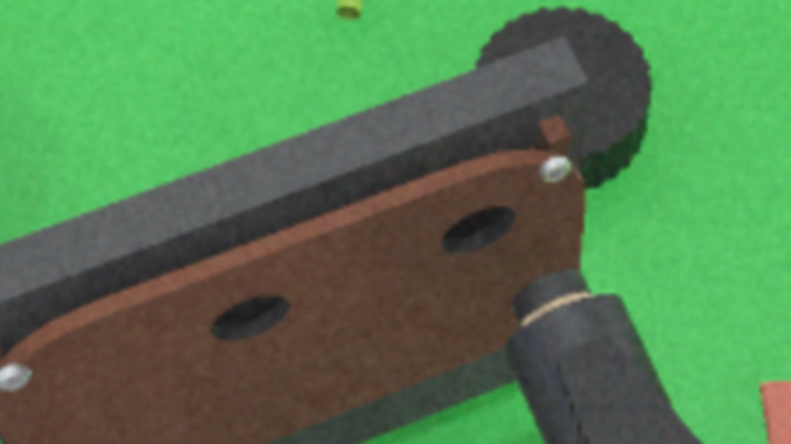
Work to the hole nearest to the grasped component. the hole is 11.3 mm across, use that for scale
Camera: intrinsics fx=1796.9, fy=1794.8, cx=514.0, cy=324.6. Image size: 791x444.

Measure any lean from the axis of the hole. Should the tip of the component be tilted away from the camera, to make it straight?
Yes

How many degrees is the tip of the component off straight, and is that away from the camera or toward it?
5°, toward the camera

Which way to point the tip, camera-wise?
Away from the camera.

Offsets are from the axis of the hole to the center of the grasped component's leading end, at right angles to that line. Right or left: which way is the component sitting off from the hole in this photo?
right
